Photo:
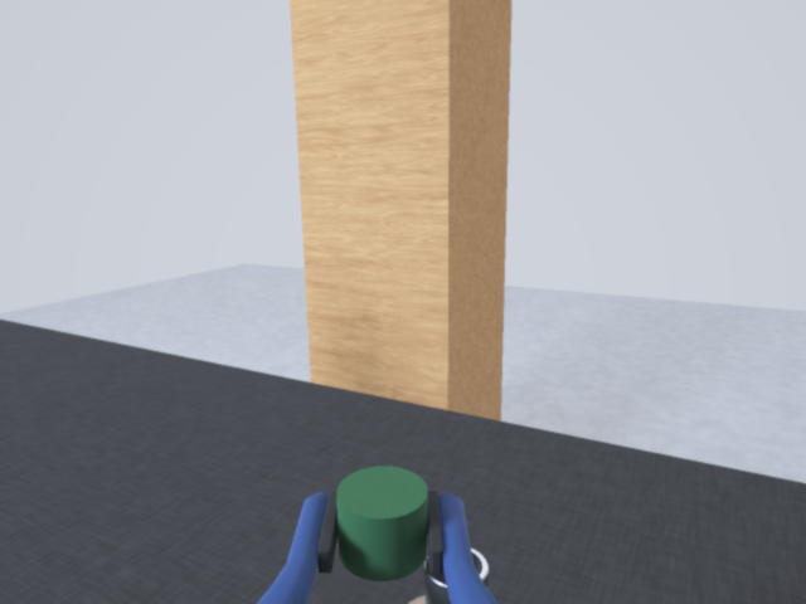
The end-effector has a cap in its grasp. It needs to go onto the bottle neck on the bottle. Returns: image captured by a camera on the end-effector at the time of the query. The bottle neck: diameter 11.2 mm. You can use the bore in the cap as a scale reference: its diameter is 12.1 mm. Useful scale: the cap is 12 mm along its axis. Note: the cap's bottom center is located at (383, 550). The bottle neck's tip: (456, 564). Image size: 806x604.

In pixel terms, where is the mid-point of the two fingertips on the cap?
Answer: (383, 500)

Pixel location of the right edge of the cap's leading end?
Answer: (426, 551)

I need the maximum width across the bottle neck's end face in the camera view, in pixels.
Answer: 64 px

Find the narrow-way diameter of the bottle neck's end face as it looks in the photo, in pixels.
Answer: 43 px

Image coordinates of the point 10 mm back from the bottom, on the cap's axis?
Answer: (382, 501)

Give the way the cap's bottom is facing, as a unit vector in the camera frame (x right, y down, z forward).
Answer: [0.00, 0.97, 0.25]

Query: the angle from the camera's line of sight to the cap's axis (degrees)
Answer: 51 degrees

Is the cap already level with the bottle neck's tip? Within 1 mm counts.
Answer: Yes

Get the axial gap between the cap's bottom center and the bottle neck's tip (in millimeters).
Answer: 0.8 mm

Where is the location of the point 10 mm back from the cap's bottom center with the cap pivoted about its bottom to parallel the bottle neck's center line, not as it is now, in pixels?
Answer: (381, 500)

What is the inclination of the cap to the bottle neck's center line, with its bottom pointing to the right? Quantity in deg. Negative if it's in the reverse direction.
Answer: -1

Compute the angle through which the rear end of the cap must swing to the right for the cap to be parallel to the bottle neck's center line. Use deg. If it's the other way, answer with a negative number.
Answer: -1

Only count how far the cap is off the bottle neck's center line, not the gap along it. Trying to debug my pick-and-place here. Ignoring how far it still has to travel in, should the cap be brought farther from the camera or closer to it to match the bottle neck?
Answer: Closer

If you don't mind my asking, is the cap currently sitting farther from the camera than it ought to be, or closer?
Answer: farther

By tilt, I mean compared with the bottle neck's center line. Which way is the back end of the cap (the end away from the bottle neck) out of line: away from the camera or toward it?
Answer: Toward it

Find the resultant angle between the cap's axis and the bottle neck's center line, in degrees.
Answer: 2 degrees
